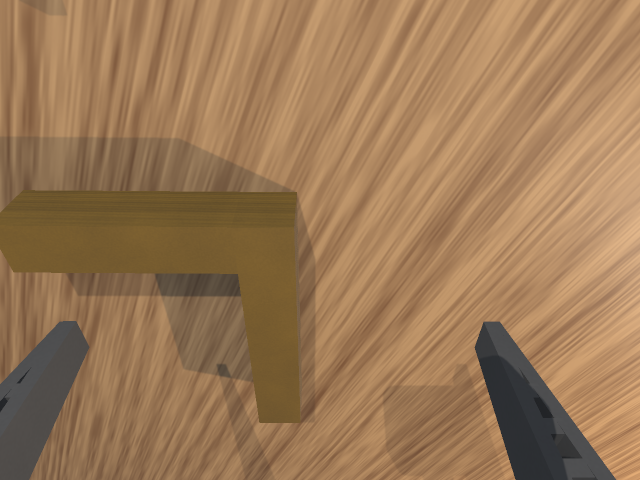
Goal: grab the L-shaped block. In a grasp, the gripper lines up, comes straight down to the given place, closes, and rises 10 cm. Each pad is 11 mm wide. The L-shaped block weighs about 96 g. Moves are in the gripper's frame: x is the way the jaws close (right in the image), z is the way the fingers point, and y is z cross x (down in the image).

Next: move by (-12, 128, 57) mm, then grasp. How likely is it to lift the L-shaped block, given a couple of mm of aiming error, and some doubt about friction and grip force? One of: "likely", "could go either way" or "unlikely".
could go either way
